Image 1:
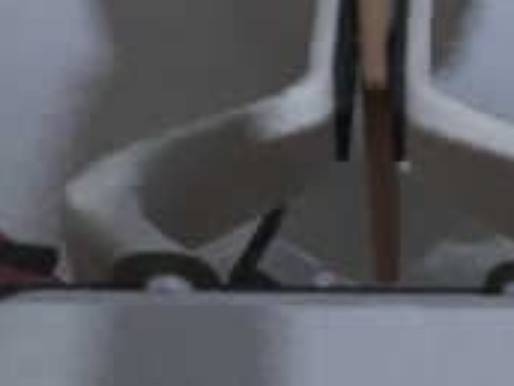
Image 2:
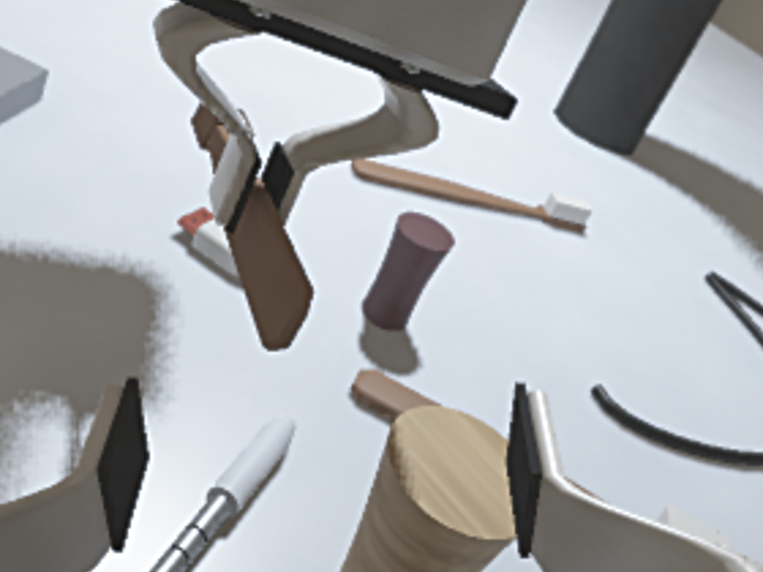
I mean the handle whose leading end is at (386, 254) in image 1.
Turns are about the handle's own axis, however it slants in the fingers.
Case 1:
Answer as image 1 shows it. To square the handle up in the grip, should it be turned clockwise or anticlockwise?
clockwise
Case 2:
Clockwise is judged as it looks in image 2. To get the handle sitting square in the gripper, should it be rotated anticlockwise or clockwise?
anticlockwise
